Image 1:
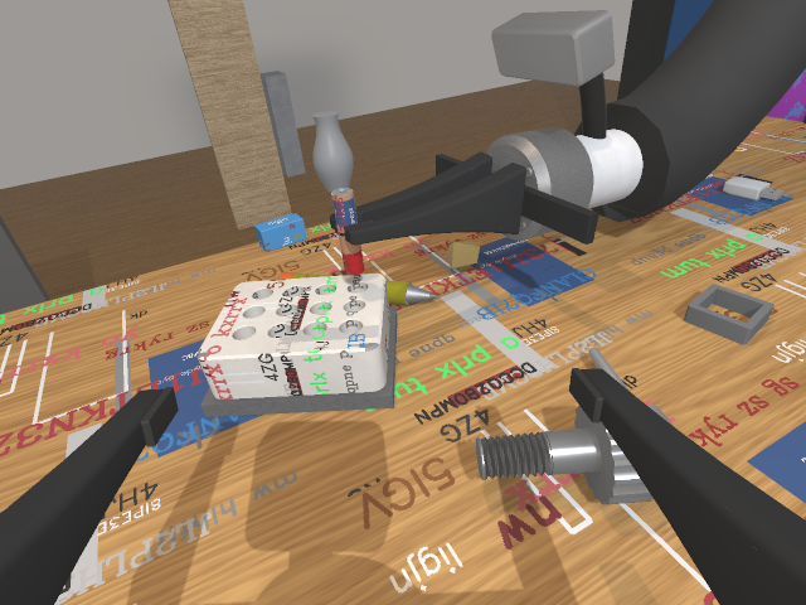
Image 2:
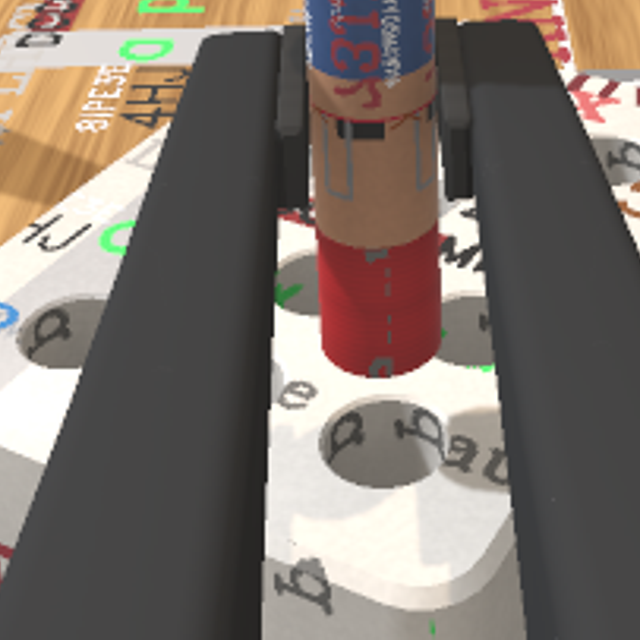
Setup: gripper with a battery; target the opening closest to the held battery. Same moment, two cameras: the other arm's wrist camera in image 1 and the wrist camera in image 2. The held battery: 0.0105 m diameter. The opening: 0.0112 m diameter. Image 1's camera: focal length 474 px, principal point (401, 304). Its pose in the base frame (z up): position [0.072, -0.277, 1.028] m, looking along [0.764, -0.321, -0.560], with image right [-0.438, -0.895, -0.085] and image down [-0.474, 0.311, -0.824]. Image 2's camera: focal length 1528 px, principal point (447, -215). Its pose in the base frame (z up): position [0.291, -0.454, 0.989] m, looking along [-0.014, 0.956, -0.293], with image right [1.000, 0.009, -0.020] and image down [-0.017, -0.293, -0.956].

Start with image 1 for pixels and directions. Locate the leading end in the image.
(354, 271)
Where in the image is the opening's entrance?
(357, 287)
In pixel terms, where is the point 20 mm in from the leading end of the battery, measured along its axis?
(349, 236)
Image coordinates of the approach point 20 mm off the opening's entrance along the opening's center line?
(352, 254)
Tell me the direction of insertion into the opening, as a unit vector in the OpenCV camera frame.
[0.09, 0.82, 0.56]
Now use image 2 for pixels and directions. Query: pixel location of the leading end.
(381, 341)
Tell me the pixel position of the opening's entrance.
(386, 439)
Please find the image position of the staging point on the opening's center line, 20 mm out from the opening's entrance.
(379, 243)
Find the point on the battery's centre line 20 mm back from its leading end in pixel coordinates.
(374, 137)
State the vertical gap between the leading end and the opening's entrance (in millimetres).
10.1 mm
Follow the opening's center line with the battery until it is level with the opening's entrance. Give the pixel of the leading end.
(385, 438)
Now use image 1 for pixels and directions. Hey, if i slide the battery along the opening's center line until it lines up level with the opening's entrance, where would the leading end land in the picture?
(357, 287)
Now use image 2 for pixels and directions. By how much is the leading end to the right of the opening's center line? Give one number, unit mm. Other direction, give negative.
-0.1
